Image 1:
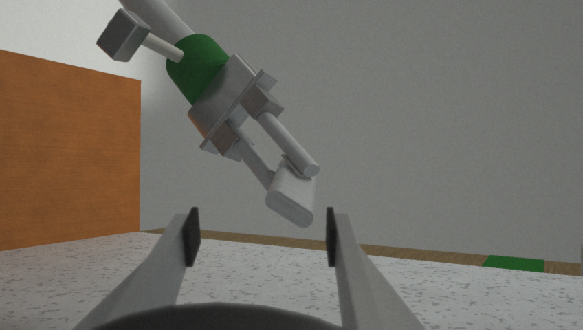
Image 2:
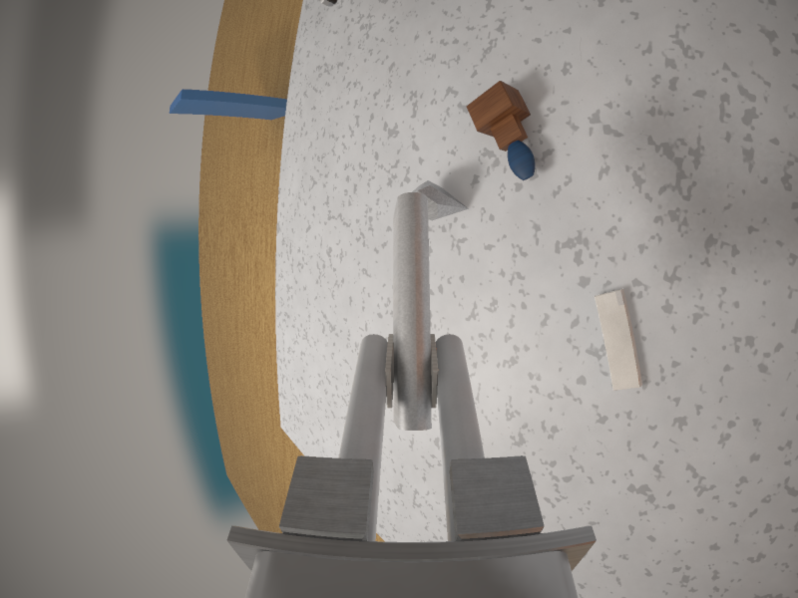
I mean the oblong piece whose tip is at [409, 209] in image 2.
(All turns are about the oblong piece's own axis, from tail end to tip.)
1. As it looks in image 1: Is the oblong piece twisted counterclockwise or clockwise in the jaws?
counterclockwise
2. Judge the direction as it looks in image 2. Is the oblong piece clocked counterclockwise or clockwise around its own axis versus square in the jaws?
clockwise
